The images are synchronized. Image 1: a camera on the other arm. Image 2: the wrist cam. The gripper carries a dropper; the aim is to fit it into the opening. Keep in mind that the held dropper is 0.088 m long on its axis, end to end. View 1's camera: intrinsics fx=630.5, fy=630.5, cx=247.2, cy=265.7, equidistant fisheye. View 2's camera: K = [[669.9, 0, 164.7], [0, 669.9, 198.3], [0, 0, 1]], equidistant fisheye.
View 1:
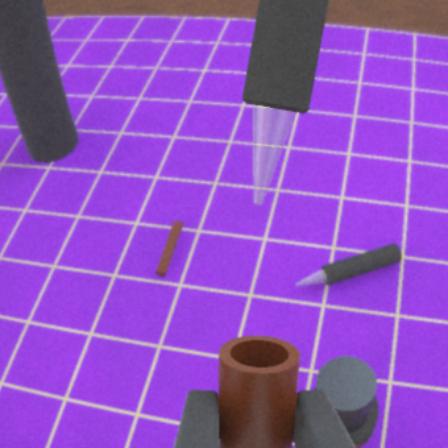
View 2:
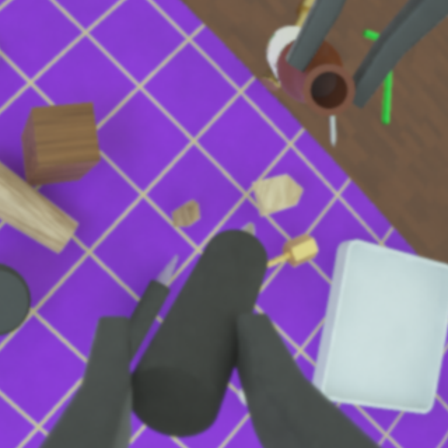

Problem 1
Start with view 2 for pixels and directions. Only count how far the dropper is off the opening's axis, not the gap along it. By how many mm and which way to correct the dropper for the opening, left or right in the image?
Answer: 23 mm right
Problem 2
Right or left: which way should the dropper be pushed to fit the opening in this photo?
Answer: It should be pushed to the right.
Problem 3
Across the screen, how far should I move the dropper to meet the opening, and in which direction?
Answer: 23 mm to the right
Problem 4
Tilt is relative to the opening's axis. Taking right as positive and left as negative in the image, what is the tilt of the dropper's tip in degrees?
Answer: 9°
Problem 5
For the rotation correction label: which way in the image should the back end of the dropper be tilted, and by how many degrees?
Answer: Right, 9°
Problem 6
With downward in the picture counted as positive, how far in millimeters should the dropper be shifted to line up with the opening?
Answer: -37 mm
